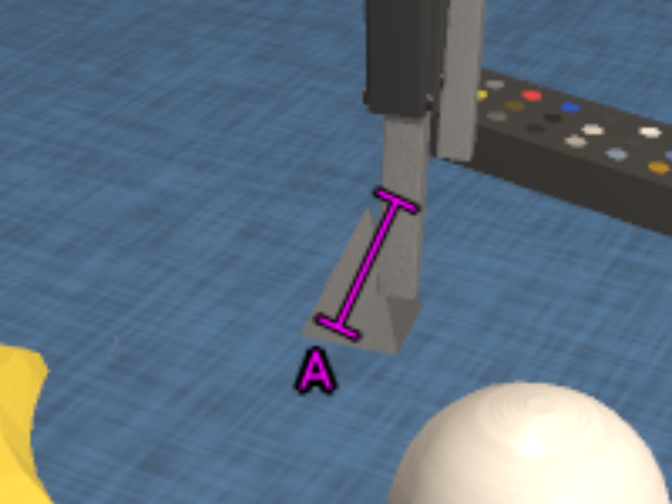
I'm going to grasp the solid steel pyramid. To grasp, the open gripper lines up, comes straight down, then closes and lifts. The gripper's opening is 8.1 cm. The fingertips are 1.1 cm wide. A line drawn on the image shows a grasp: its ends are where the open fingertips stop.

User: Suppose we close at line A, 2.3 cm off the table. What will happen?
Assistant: It's held firmly, and lifts cleanly.
